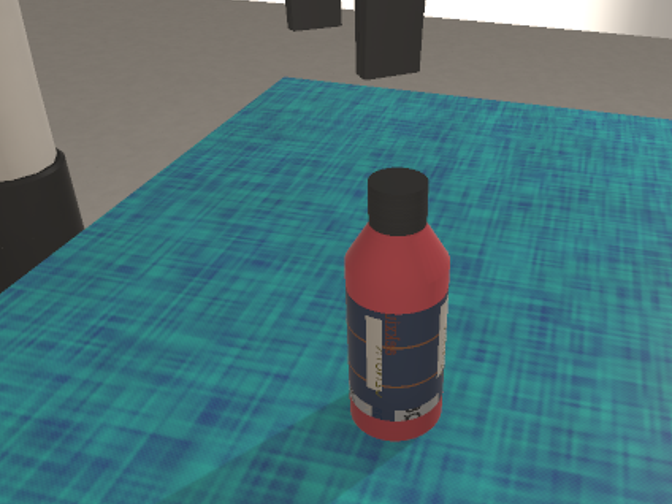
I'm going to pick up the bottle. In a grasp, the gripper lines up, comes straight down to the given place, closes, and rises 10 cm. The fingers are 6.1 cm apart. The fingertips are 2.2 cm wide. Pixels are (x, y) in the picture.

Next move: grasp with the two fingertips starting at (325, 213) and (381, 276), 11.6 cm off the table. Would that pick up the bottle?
No.
